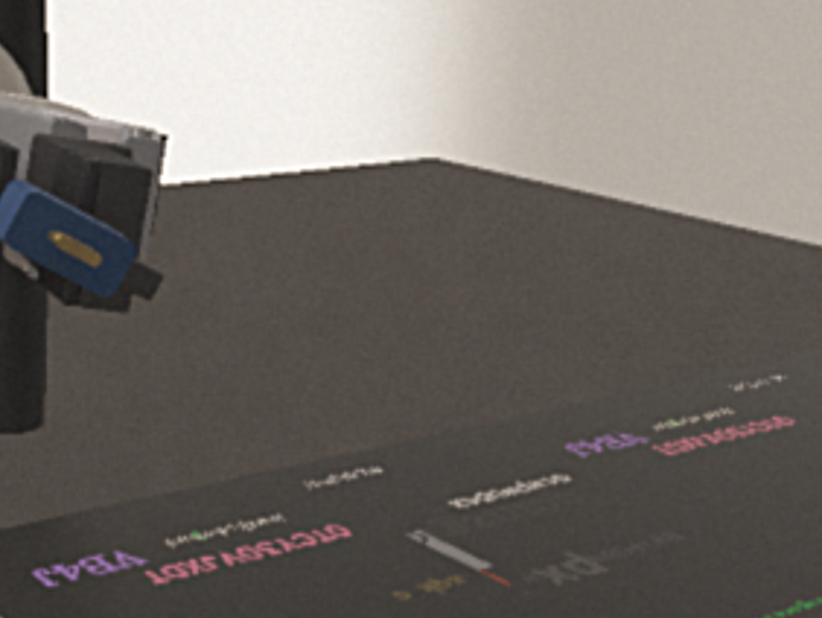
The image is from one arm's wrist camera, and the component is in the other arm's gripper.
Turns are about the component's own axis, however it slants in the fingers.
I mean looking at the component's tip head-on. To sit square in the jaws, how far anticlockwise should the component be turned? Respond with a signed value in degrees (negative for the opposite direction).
20

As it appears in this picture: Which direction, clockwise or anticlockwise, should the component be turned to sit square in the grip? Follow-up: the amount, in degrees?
anticlockwise, 20 degrees

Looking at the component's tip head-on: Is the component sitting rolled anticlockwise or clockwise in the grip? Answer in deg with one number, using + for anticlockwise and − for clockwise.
-20
